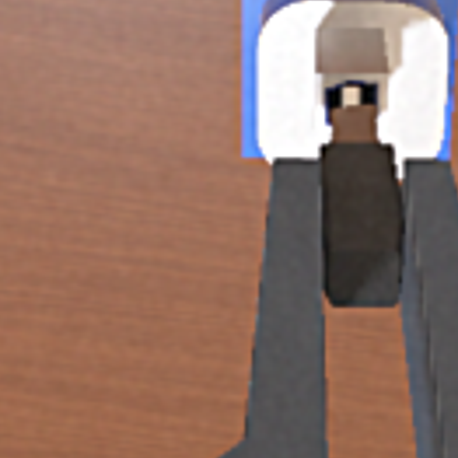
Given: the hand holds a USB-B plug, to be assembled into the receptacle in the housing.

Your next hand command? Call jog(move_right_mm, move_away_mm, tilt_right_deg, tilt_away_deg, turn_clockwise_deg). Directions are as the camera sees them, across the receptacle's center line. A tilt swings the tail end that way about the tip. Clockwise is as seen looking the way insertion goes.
jog(0.0, 0.0, 0, 0, 0)
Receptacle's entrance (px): (351,107)
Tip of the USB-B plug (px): (352,125)
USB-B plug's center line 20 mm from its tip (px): (358,205)
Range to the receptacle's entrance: 20.0 cm
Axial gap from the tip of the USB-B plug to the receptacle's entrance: 0.0053 m
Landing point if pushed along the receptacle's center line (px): (351,107)
